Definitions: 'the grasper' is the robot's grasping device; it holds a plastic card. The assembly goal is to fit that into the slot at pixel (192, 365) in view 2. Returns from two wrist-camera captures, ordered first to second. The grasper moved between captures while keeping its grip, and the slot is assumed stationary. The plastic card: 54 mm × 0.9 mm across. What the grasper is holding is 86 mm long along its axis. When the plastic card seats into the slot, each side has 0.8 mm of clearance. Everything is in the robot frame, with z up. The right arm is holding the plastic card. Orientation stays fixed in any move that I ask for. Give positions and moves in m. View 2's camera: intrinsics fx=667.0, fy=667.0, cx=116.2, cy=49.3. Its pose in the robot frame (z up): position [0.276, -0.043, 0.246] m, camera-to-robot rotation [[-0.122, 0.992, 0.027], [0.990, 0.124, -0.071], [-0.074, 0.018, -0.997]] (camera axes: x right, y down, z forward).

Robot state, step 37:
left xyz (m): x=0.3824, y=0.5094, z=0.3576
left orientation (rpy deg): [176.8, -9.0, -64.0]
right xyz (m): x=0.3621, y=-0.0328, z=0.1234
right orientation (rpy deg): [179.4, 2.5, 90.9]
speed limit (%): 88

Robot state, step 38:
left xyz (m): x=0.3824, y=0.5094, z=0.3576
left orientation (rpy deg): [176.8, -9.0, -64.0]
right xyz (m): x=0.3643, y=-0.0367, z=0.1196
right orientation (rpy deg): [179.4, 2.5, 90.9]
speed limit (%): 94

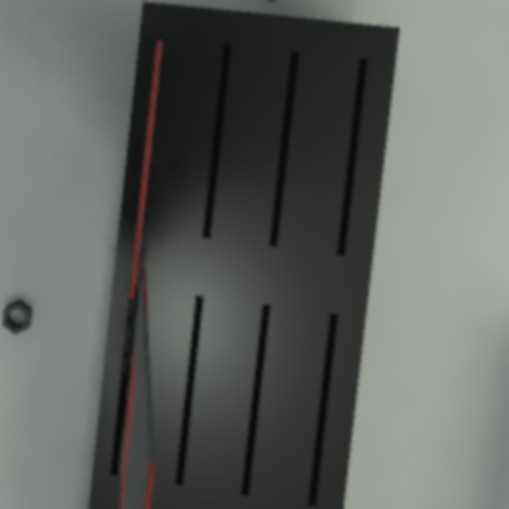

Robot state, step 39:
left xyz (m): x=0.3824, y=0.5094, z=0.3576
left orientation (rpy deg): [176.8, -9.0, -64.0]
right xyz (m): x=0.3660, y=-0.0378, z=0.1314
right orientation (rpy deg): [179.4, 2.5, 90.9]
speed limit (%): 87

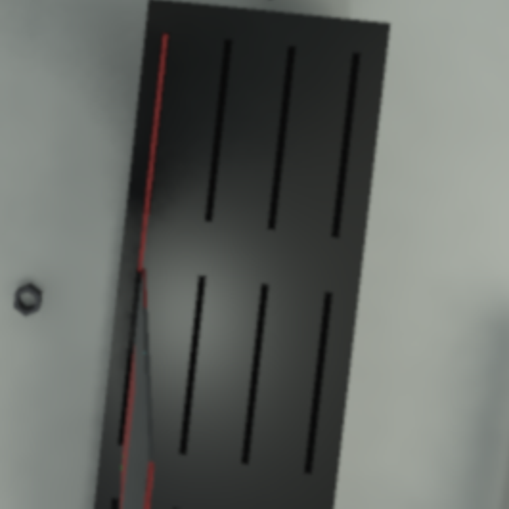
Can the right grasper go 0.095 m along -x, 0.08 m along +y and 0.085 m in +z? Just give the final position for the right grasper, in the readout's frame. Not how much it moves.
x=0.2710, y=0.0422, z=0.2164
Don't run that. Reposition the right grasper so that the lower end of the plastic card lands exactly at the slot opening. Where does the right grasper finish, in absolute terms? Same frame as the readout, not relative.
x=0.3721, y=-0.0200, z=0.1145
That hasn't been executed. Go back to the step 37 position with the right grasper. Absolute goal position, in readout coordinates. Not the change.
x=0.3621, y=-0.0328, z=0.1234
